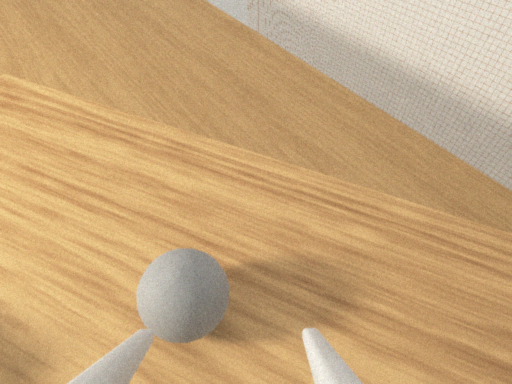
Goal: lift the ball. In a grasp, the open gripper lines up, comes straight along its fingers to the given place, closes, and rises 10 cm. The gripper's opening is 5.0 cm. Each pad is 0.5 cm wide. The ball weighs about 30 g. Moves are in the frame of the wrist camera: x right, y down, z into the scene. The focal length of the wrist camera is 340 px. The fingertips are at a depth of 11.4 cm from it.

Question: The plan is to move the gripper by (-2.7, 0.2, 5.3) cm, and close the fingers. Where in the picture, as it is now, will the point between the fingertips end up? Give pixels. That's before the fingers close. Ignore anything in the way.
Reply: (181, 293)

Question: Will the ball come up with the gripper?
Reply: Yes
